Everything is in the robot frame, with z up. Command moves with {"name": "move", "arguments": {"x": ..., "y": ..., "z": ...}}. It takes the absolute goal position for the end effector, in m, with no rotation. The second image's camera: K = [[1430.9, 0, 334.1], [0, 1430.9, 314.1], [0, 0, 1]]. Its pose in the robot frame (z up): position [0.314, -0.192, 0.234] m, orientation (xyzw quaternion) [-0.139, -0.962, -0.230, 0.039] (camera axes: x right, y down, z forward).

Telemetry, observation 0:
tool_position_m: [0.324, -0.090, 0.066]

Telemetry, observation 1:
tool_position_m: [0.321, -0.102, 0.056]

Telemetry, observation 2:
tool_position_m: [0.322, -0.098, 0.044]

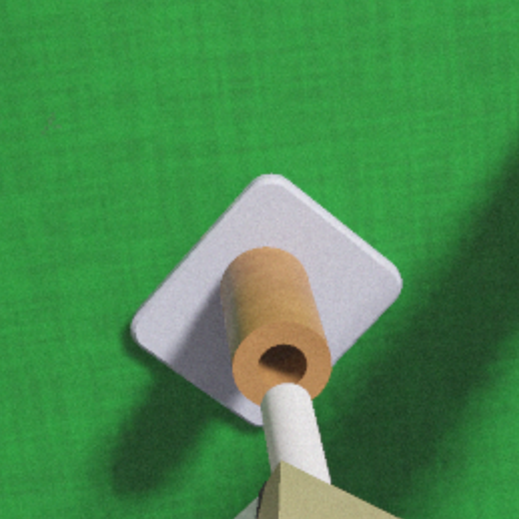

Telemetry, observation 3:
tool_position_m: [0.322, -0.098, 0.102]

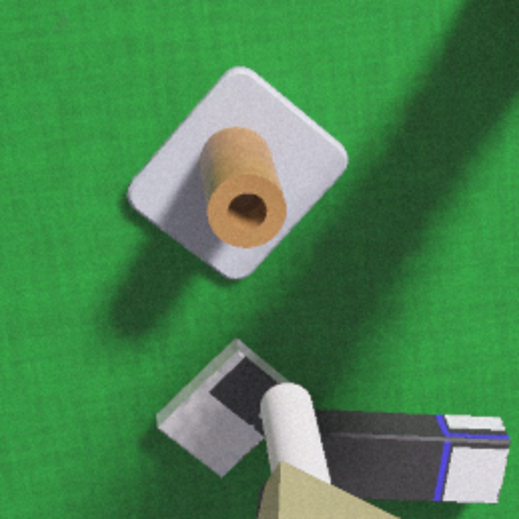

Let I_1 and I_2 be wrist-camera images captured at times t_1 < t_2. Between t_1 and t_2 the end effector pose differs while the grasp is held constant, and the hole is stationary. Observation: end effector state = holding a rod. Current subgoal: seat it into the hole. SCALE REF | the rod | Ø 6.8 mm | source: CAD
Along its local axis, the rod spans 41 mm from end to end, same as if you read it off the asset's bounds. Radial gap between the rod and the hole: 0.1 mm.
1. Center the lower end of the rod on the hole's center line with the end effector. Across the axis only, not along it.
{"name": "move", "arguments": {"x": 0.321, "y": -0.097, "z": 0.102}}
